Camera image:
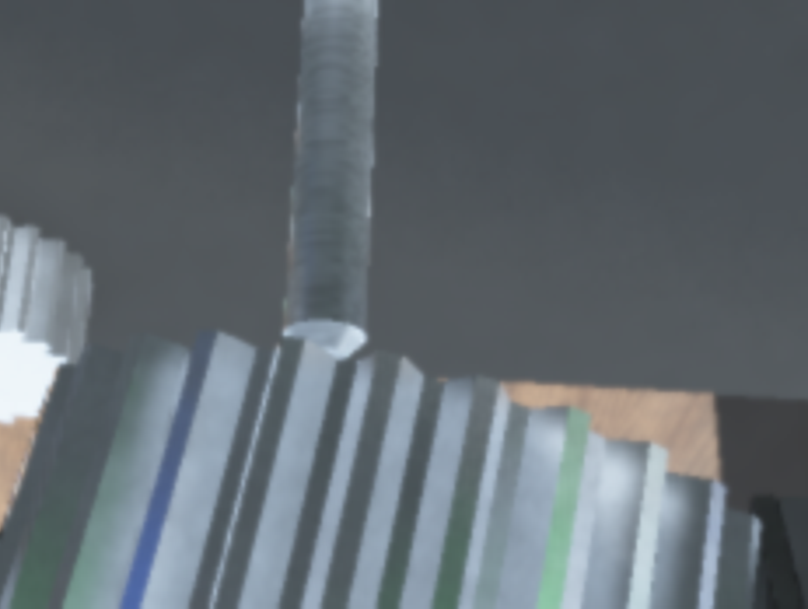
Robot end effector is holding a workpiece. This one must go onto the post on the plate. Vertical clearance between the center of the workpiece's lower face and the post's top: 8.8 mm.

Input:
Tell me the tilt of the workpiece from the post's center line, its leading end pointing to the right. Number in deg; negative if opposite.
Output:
+11
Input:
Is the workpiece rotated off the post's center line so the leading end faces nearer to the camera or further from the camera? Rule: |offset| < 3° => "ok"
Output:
ok
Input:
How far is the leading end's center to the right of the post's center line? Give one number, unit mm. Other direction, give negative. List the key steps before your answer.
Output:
Leading end at (398, 487), post at (323, 355)
Gap along the axis ≈ 8.8 mm
Pushed straight on, it lands at (401, 360)
Its miss has a component of 78.2 px to the right
Scale that way ≈ 14.01 px/mm
Offset = 78.2 / 14.01 = 5.6 mm
Answer: +5.6
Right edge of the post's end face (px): (345, 356)
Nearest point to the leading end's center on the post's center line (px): (317, 481)
